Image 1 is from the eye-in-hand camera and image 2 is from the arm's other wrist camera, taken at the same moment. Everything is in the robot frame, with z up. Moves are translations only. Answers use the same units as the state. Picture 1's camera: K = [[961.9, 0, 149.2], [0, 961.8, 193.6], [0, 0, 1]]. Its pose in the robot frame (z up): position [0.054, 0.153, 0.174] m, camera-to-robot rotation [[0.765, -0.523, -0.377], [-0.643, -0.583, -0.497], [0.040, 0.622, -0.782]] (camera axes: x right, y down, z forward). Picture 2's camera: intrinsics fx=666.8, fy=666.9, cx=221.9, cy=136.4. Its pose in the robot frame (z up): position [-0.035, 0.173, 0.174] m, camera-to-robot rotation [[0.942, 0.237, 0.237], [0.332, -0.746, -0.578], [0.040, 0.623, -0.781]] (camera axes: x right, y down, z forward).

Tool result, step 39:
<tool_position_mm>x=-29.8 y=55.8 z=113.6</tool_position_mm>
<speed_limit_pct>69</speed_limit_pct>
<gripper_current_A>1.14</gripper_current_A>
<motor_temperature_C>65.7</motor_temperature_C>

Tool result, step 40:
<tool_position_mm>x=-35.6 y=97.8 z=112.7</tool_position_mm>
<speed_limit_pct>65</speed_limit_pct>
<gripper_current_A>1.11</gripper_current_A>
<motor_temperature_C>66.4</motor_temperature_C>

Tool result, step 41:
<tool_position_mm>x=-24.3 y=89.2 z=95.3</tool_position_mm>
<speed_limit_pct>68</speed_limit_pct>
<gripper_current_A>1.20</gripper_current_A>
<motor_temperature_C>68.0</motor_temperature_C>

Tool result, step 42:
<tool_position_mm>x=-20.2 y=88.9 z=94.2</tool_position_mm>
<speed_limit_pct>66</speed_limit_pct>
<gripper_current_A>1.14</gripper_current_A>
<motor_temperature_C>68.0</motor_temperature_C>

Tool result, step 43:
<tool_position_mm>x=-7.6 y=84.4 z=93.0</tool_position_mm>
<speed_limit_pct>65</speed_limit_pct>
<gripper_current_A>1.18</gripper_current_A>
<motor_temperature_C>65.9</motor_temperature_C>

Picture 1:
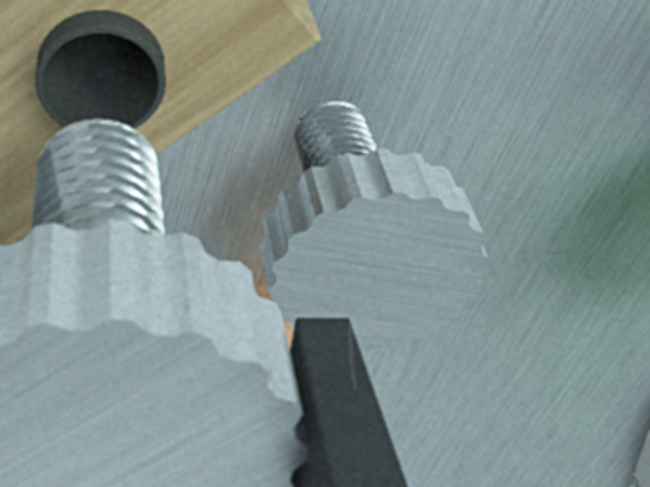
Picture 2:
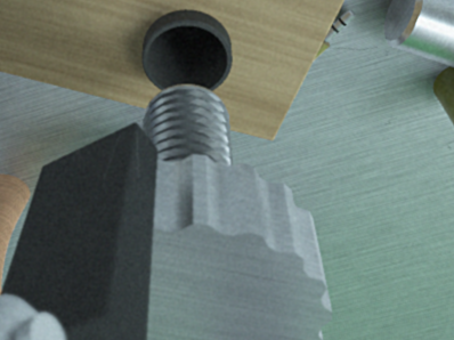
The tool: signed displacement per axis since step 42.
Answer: x=12.6 y=-4.5 z=-1.2
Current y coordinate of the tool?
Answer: 84.4 mm
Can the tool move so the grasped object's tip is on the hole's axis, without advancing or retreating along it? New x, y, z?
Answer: x=-7.3 y=84.1 z=93.0
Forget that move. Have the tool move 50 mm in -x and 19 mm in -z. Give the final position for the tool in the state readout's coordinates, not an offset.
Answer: x=-57.6 y=84.4 z=74.0
